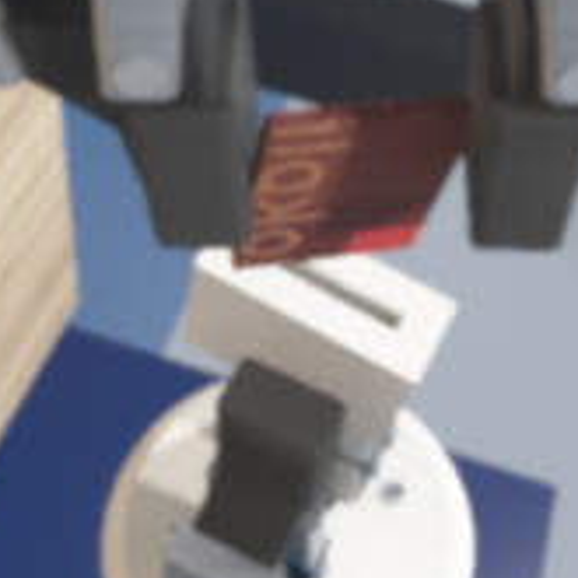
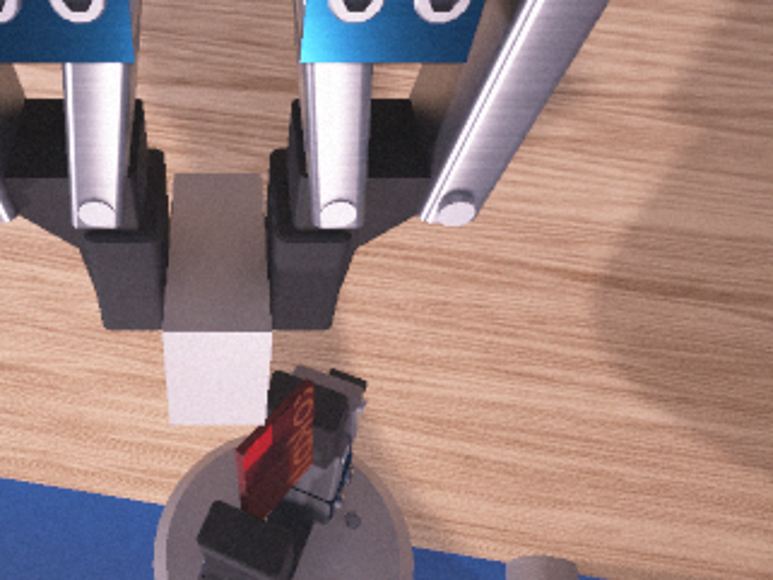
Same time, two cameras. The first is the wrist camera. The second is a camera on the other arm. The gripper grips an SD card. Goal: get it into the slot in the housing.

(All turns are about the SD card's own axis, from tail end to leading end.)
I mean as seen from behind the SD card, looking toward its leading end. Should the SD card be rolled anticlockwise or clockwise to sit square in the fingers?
Clockwise

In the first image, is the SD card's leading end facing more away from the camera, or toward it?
Away
